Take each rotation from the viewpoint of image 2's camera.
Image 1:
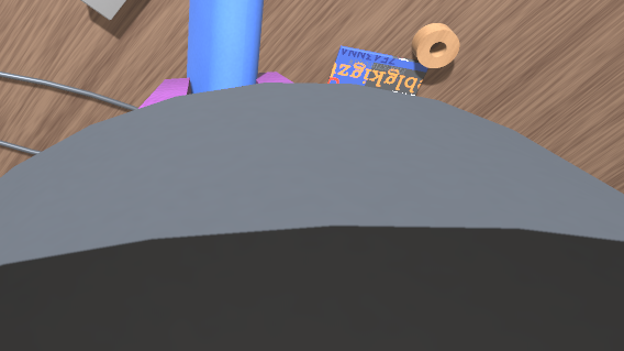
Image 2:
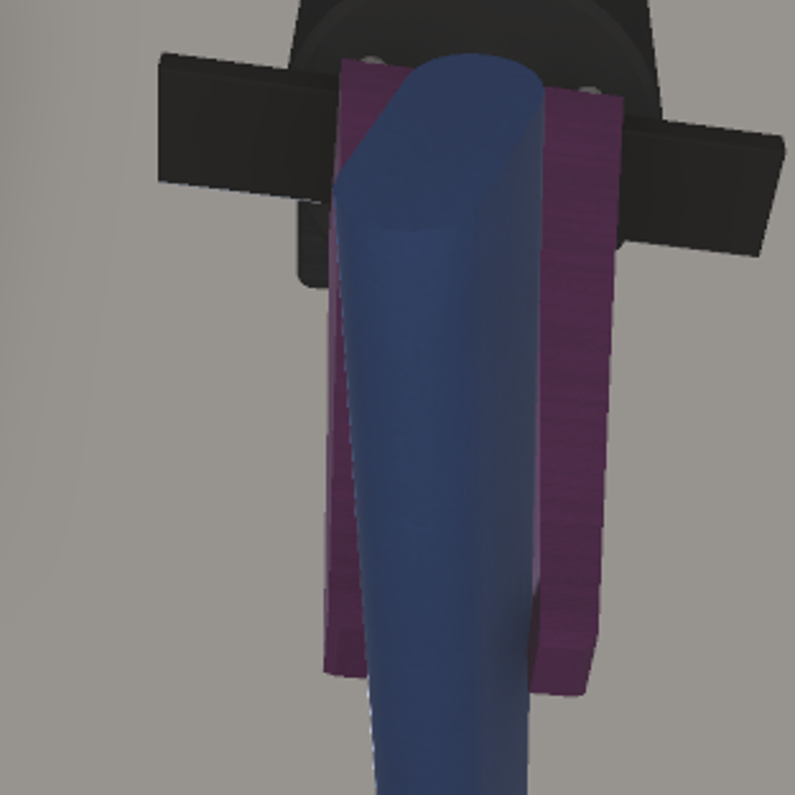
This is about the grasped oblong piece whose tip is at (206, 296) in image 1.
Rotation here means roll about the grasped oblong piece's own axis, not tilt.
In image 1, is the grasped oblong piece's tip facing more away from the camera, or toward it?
away
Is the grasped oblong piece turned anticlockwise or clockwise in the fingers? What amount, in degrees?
18 degrees clockwise
